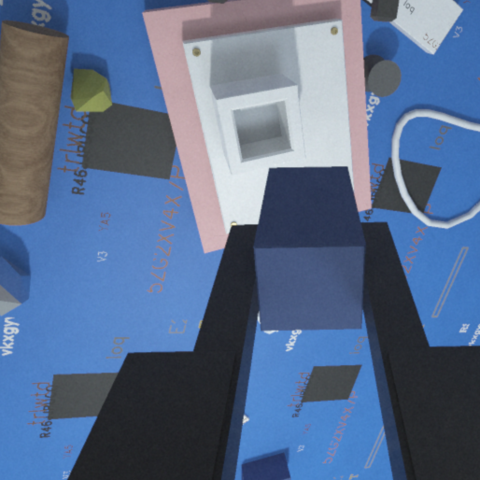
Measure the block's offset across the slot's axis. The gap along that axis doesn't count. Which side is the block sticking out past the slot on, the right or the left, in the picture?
left

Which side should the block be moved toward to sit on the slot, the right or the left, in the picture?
right

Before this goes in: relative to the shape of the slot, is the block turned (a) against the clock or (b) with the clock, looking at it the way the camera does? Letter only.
b

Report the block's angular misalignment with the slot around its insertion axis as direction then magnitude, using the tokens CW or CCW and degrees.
CW 5.4

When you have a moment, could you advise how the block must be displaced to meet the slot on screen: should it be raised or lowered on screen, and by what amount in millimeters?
Lowered, 0.9 mm

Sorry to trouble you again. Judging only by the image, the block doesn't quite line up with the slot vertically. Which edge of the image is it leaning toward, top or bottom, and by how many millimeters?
Top, 0.9 mm

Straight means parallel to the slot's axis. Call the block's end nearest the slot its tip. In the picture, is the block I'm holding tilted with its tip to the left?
No
